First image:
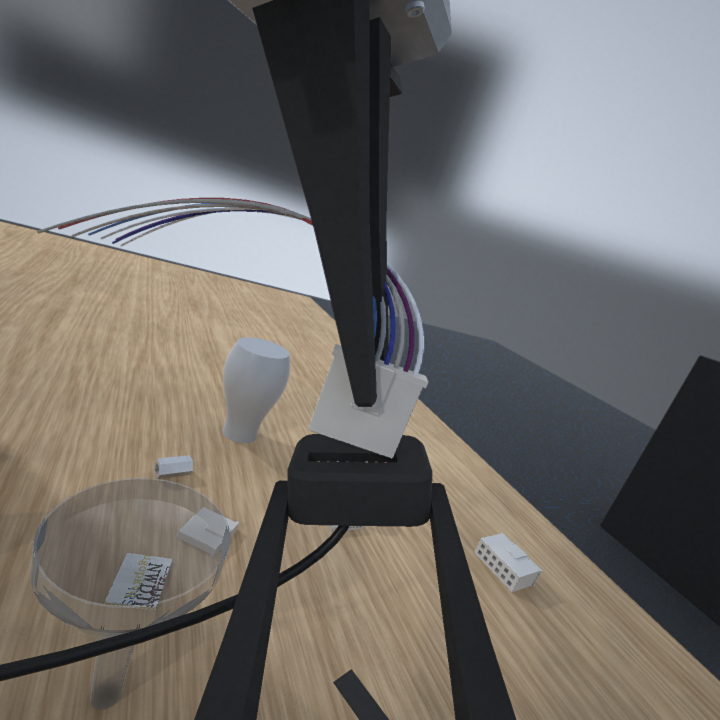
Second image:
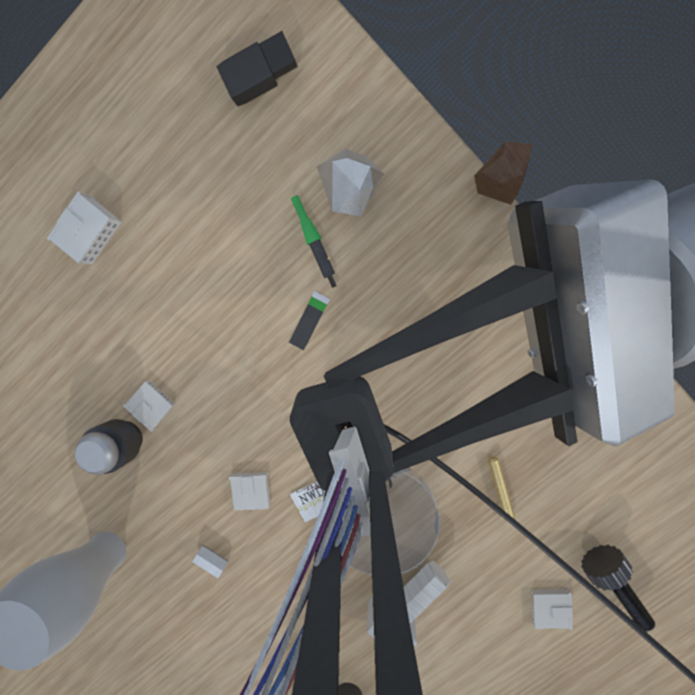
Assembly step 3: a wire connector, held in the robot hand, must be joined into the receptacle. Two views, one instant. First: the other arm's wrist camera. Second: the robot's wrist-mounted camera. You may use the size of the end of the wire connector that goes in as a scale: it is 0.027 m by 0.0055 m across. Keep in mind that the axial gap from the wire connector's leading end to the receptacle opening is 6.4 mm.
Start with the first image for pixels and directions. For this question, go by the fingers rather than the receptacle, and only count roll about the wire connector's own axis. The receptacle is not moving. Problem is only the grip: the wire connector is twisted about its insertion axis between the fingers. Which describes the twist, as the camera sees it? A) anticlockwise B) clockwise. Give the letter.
A
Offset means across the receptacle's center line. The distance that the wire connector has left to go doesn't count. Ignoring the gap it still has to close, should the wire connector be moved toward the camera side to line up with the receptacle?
No
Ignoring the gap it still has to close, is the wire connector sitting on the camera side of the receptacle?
Yes
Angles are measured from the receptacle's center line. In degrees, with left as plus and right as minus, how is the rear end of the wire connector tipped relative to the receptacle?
-19°
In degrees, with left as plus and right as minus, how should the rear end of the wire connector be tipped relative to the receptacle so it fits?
+19°
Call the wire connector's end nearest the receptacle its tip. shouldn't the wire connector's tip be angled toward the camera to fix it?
yes
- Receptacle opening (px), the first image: (352, 457)
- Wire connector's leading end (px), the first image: (350, 440)
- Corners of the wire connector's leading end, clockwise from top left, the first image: (309, 422), (391, 450), (392, 459), (307, 430)
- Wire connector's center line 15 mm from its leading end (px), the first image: (367, 397)
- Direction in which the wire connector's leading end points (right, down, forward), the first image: [-0.34, 0.91, 0.25]
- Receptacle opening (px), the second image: (354, 451)
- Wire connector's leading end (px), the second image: (359, 462)
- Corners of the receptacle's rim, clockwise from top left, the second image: (334, 424), (350, 420), (372, 476), (357, 480)
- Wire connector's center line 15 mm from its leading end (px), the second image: (355, 478)
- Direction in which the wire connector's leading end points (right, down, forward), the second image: [0.12, -0.10, 0.99]
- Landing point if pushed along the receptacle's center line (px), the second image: (359, 451)
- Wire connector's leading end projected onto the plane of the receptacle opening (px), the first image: (350, 460)
